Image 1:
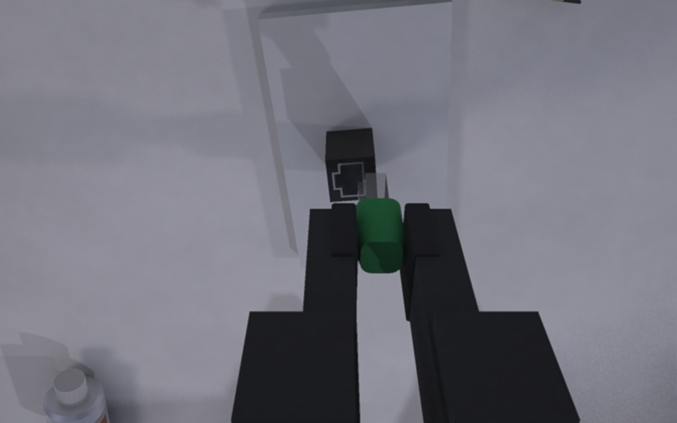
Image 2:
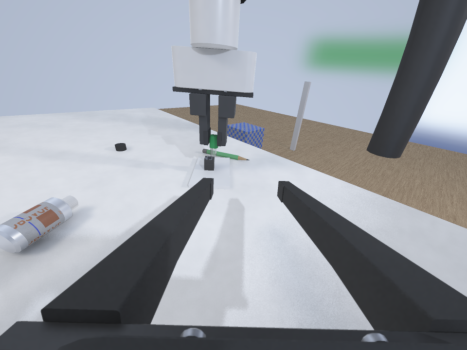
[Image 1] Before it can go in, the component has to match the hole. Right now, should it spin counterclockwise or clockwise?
counterclockwise
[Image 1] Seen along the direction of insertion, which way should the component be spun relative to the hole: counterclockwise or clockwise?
It should be spun counterclockwise.
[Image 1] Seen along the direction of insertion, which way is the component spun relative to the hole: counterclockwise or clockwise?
It's spun clockwise.
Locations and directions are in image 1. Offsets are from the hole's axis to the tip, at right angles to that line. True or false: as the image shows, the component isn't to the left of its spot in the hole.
True
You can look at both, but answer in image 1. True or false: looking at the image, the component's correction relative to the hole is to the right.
False
